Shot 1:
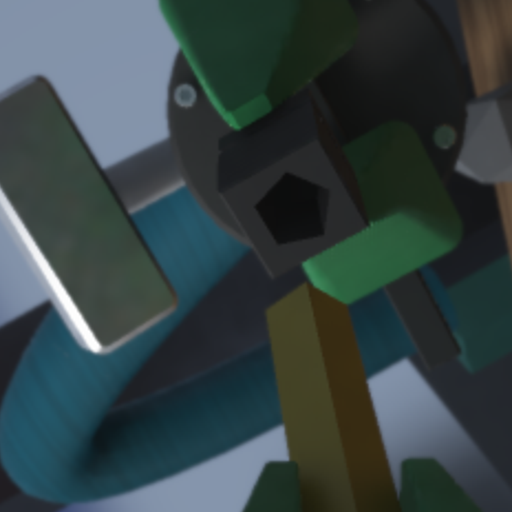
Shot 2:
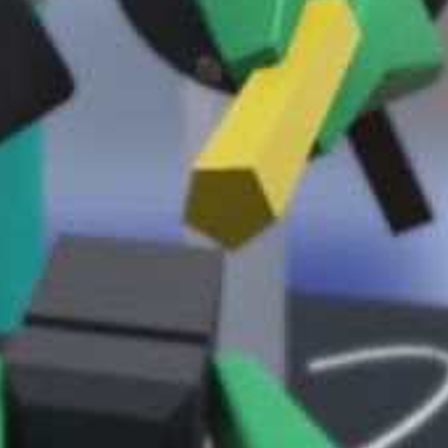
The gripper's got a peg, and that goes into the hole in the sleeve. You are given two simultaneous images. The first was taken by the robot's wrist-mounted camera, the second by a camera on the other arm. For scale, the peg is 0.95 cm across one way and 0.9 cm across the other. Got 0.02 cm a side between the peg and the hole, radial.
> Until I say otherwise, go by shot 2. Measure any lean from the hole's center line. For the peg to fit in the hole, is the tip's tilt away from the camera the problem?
Yes

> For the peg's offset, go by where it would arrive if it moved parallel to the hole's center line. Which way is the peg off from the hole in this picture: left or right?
right

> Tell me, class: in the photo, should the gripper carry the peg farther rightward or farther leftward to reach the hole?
It should carry it farther leftward.

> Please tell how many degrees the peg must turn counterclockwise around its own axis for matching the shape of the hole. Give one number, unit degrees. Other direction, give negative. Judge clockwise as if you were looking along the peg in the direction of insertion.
10

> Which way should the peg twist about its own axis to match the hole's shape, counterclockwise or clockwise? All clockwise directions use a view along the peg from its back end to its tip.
Counterclockwise

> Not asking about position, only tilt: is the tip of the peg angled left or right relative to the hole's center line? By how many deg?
7 degrees left

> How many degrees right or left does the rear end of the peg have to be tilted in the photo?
7° left.

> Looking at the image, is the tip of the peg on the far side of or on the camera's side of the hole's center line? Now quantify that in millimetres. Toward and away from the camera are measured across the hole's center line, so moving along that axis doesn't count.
4 mm to the camera's side

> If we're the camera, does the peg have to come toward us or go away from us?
away from us
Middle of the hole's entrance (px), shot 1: (294,210)
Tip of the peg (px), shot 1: (306,318)
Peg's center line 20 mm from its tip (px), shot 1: (328,424)
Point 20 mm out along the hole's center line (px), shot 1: (303,274)
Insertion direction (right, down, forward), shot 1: [-0.02, -0.50, 0.87]
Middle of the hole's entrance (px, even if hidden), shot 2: (138,313)
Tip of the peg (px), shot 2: (227,206)
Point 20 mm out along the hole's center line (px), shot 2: (167,217)
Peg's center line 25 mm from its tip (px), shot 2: (275,117)
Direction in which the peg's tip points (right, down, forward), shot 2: [-0.35, 0.42, -0.84]
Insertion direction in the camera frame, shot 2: [-0.23, 0.43, -0.87]
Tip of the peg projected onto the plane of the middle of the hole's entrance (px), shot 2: (209,292)
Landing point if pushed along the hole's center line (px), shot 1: (298,257)
